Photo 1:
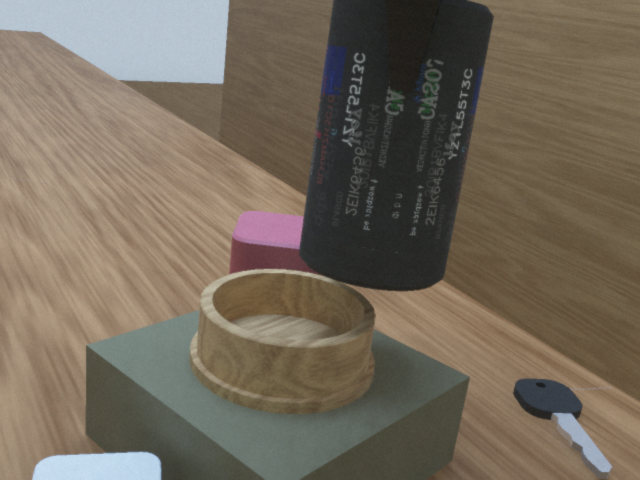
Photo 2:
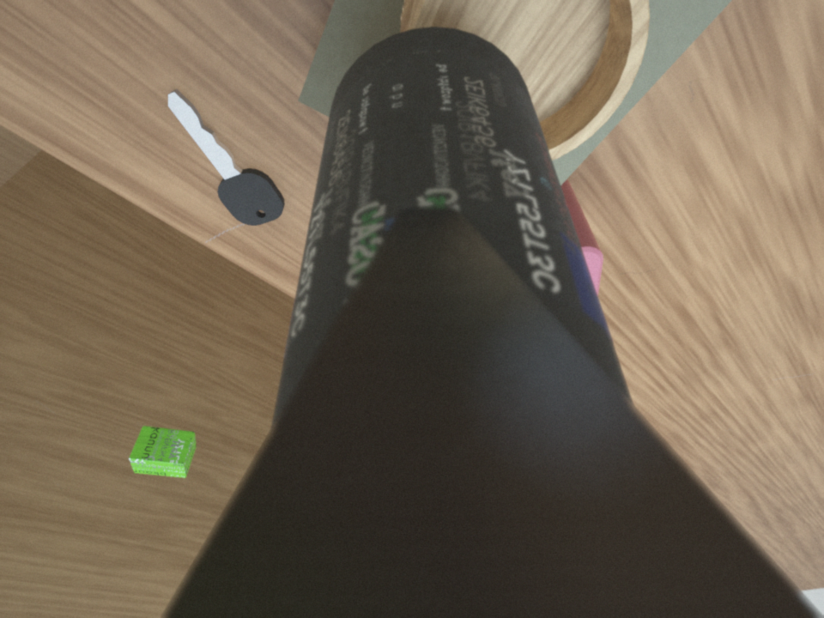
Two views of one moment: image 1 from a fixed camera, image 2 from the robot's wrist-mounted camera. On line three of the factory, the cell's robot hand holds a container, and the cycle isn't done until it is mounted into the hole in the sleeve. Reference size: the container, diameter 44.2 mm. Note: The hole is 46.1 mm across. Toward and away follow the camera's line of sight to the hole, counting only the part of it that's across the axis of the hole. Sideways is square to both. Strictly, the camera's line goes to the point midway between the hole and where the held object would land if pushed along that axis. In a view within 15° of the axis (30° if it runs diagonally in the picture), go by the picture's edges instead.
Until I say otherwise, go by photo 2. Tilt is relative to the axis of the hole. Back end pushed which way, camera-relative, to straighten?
Toward the camera.
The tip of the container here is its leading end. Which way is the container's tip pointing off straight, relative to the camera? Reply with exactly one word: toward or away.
toward
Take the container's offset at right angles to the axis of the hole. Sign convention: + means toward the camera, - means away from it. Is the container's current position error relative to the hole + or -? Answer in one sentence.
The error is -.
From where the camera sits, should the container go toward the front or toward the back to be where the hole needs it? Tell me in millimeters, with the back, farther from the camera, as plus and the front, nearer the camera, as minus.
-1.2 mm
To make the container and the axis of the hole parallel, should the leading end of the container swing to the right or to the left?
Left
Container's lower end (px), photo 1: [370, 268]
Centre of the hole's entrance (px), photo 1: [288, 303]
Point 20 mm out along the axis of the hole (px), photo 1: [295, 241]
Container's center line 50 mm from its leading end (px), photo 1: [397, 102]
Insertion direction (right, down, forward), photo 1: [-0.12, 0.93, 0.34]
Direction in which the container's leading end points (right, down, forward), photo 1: [-0.14, 0.96, 0.25]
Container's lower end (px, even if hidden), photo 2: [430, 132]
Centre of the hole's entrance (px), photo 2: [525, 65]
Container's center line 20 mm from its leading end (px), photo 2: [433, 189]
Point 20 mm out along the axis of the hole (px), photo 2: [543, 103]
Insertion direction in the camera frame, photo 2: [-0.01, -0.74, 0.67]
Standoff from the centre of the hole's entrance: 12.4 mm
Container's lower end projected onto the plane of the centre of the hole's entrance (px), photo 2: [428, 108]
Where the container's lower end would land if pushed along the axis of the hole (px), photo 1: [364, 305]
